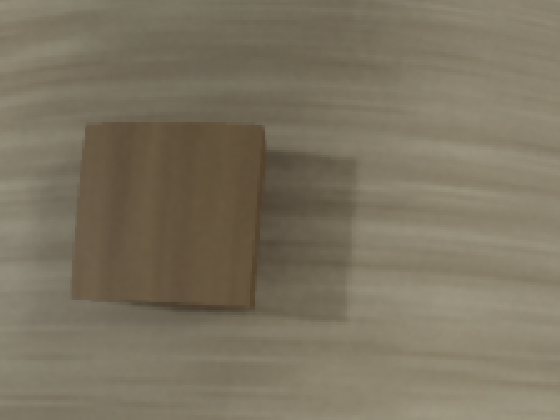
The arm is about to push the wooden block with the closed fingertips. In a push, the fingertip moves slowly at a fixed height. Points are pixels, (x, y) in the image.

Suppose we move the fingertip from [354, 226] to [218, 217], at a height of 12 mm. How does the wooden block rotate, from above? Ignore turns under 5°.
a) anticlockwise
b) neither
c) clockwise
b
